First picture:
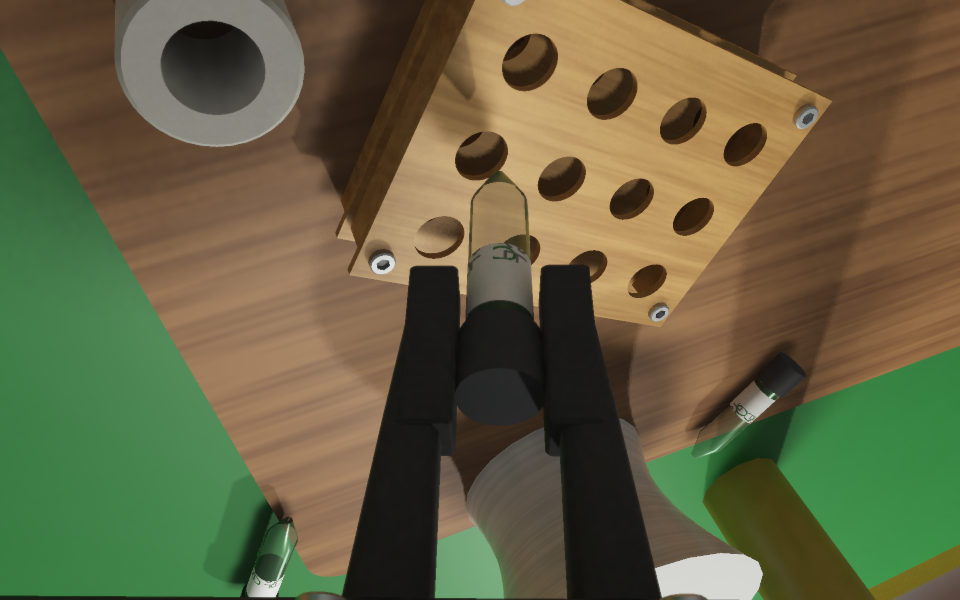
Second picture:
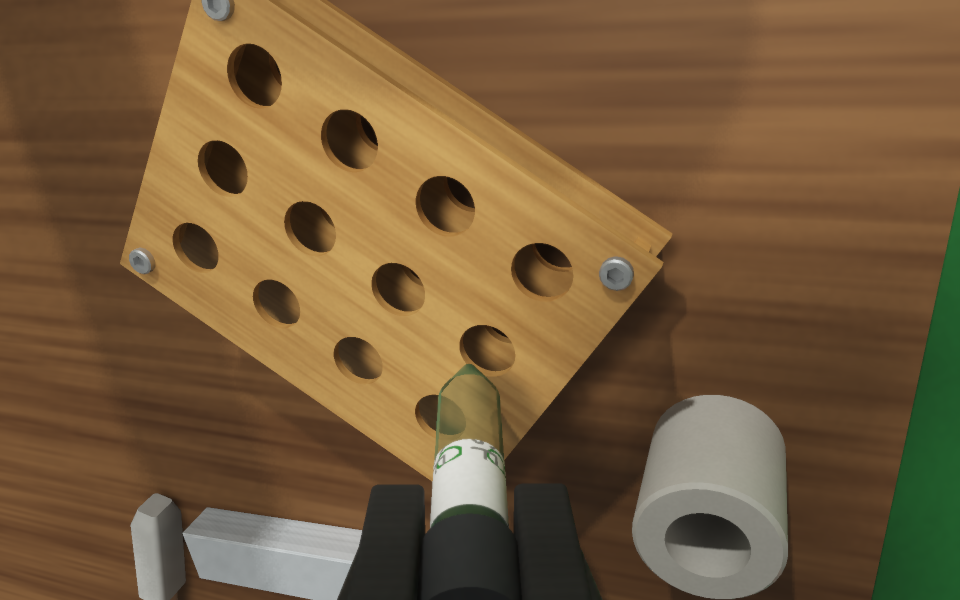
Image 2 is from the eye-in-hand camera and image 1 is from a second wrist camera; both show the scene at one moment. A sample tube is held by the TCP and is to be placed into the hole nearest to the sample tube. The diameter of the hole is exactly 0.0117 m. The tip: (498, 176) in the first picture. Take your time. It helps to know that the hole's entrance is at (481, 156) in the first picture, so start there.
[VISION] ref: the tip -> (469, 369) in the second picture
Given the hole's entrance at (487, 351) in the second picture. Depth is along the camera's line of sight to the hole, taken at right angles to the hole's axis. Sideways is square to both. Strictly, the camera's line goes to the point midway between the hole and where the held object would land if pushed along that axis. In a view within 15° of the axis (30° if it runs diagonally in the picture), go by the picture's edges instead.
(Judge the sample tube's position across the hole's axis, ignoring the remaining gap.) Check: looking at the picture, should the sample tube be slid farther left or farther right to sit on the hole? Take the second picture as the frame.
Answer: Farther right
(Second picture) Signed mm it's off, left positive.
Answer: 1 mm
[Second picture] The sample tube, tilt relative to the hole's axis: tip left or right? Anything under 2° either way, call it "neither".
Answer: left
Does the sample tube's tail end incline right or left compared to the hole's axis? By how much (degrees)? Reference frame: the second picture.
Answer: 18° right
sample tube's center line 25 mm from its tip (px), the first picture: (499, 257)
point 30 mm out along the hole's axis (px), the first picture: (536, 242)
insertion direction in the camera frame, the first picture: [-0.33, -0.65, 0.69]
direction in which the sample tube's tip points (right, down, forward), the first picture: [0.02, -0.69, 0.72]
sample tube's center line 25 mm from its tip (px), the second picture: (469, 455)
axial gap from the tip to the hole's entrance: 8 mm
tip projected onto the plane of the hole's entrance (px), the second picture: (482, 349)
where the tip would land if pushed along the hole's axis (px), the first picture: (485, 156)
